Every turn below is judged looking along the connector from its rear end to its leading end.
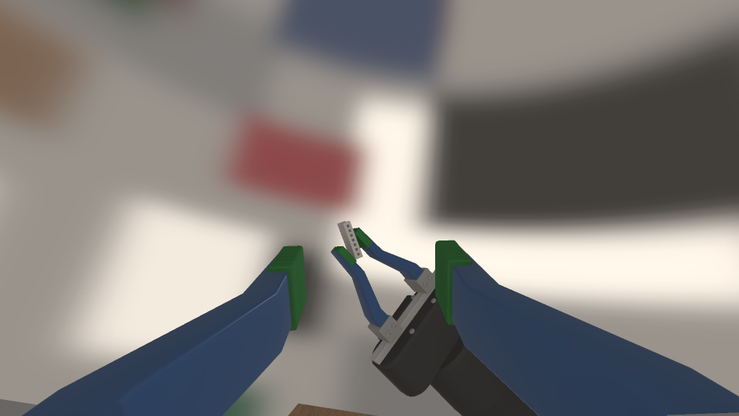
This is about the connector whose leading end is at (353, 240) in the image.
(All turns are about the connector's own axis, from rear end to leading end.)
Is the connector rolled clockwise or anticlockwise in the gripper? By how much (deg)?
anticlockwise, 23.6°
